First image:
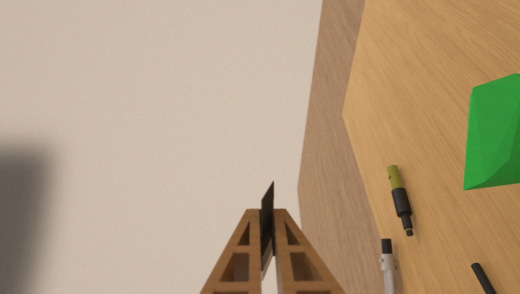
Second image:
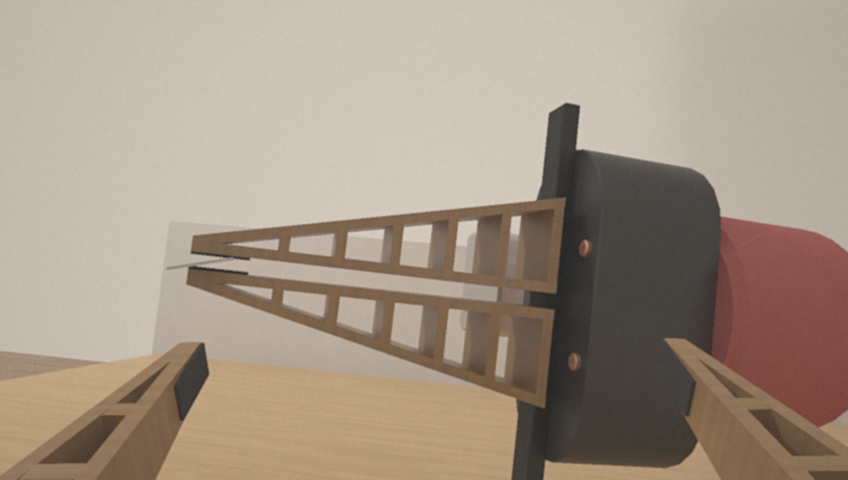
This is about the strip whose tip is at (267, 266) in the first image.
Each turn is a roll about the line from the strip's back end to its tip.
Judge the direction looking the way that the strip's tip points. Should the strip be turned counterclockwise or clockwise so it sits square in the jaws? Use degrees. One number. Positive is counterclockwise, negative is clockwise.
16
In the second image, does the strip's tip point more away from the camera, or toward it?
toward
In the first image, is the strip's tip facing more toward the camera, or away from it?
away
